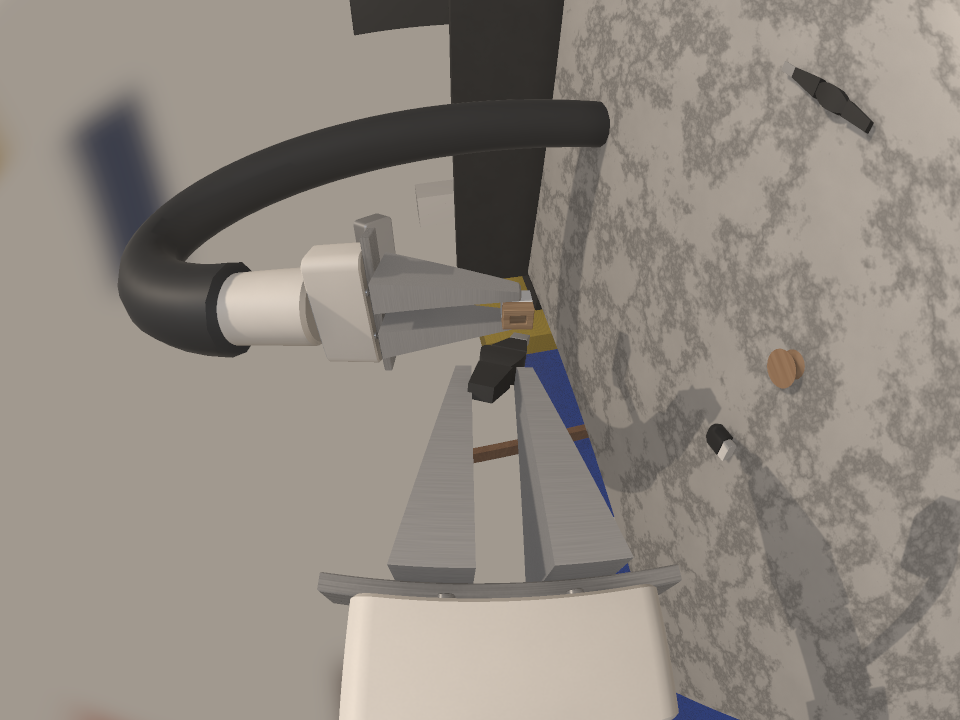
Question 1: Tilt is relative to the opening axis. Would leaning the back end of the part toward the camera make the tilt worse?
Yes
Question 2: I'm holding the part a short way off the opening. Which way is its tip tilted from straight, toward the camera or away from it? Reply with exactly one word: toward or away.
away
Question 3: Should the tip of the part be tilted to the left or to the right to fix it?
The tip should be tilted to the left.
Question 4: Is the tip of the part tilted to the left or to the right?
The tip is tilted to the right.
